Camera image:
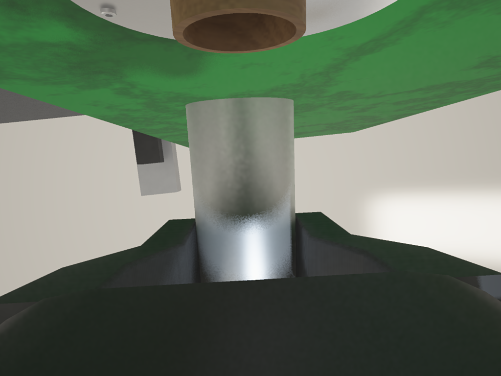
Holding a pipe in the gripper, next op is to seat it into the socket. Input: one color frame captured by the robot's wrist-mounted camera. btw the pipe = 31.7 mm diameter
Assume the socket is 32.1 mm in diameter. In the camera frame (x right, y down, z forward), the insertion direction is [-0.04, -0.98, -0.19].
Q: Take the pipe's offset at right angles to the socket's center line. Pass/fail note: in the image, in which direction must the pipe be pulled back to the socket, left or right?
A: Right

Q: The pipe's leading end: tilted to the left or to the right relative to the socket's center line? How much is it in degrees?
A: 0 degrees

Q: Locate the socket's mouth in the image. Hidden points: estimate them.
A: (239, 35)

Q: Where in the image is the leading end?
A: (239, 104)

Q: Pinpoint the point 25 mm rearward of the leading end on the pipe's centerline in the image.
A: (244, 186)

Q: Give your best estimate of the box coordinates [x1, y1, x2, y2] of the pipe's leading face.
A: [185, 97, 293, 108]

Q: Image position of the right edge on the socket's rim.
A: (295, 33)

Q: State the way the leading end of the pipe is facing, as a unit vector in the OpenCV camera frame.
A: [-0.05, -0.98, -0.19]

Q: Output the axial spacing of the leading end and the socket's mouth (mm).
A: 18.9

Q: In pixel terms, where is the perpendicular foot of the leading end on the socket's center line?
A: (243, 104)

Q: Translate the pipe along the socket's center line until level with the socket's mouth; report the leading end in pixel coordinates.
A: (236, 35)
